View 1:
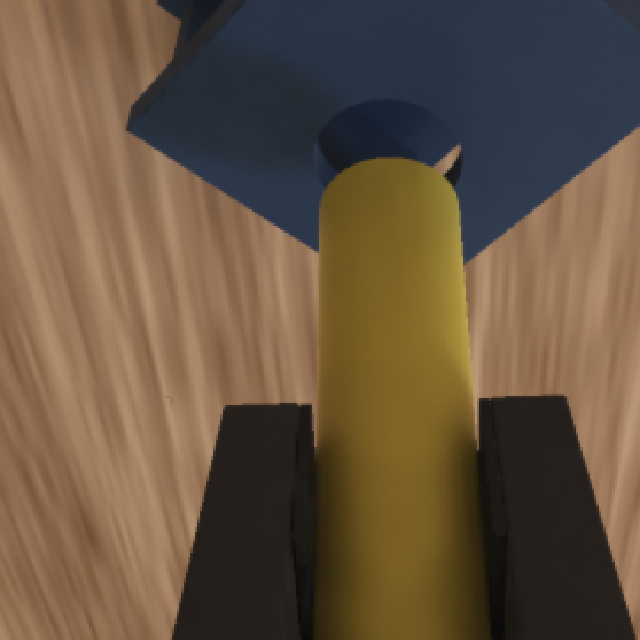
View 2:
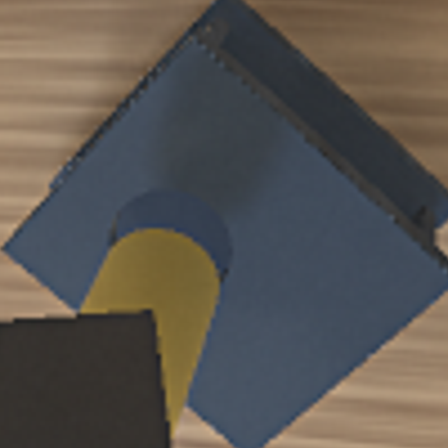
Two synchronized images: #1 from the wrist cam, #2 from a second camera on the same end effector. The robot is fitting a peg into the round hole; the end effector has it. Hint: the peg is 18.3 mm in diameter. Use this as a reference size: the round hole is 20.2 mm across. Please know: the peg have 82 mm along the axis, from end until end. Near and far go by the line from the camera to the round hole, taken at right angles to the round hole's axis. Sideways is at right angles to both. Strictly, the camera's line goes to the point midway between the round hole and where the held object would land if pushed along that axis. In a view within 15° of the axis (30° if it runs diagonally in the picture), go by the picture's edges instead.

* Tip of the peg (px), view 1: (389, 213)
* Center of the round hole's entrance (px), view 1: (388, 160)
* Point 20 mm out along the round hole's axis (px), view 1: (381, 264)
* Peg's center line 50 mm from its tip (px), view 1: (398, 523)
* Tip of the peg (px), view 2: (160, 281)
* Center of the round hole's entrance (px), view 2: (170, 247)
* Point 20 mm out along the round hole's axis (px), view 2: (143, 303)
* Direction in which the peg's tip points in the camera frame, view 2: [0.24, -0.59, 0.77]
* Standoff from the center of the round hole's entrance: 11.2 mm
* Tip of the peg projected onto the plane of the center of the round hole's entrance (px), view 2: (174, 251)
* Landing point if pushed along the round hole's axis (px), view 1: (392, 156)

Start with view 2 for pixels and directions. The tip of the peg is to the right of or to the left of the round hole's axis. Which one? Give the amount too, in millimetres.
Right, 0.9 mm

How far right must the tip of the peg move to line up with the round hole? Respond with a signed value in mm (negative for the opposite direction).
-0.9

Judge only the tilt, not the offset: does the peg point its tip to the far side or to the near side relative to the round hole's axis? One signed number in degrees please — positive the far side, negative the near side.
-3

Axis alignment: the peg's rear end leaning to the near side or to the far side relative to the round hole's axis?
Far side

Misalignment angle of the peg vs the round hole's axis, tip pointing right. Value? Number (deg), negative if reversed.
-2

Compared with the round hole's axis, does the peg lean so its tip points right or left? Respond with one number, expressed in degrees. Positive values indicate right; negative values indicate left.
-2
